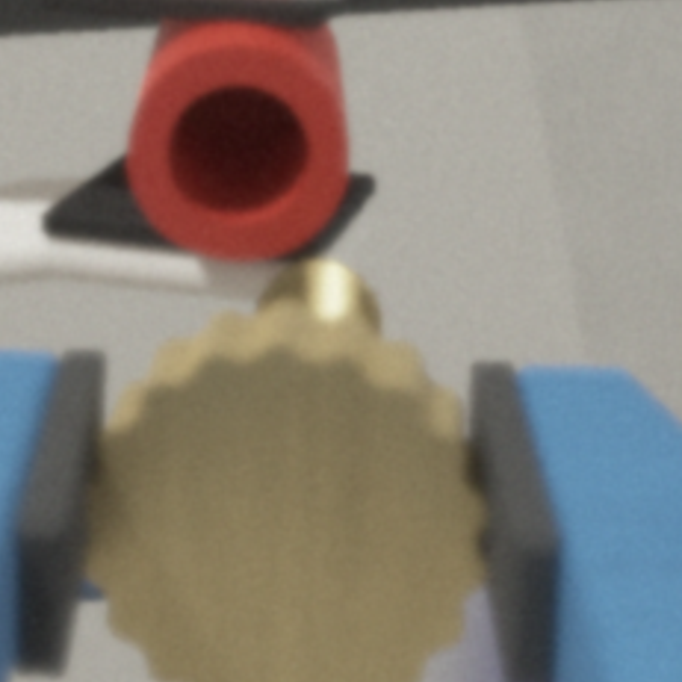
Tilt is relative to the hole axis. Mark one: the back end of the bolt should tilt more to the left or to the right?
right
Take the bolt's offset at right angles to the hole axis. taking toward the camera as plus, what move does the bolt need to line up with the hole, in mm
+10 mm
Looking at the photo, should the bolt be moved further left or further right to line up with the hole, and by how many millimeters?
Further left, 5 mm
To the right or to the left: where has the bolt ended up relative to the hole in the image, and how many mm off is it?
To the right, 5 mm
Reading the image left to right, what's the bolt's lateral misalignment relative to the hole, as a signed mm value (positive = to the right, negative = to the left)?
+5 mm
